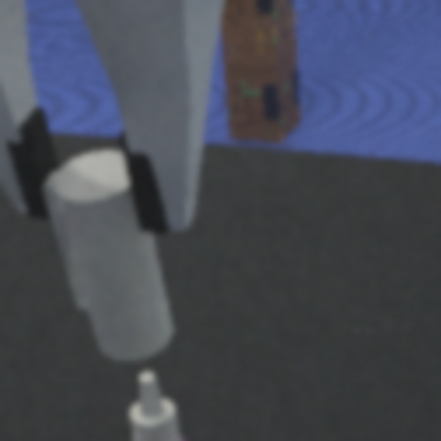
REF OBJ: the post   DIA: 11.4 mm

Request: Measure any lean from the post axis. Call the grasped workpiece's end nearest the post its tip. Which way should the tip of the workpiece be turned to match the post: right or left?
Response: Left

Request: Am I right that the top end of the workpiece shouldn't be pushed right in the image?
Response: No

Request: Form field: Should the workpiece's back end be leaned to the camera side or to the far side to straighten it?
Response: The back end should be leaned 11° to the far side.

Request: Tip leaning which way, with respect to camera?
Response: Away from the camera.

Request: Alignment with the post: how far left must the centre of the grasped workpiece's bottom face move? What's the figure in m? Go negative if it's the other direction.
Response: -0.0011

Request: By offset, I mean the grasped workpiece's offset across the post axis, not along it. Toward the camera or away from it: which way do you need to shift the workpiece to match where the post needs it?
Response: Away

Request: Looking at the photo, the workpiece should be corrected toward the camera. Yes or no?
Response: No
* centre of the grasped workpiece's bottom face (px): (135, 334)
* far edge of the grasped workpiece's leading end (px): (131, 310)
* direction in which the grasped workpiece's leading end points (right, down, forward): [0.10, 0.77, 0.63]
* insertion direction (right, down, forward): [0.07, 0.89, 0.46]
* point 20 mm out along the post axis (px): (135, 300)
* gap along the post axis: 0.0129 m
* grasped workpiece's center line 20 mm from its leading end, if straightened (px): (122, 252)
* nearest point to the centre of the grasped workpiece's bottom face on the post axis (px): (139, 328)
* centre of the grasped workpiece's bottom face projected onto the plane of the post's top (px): (143, 383)
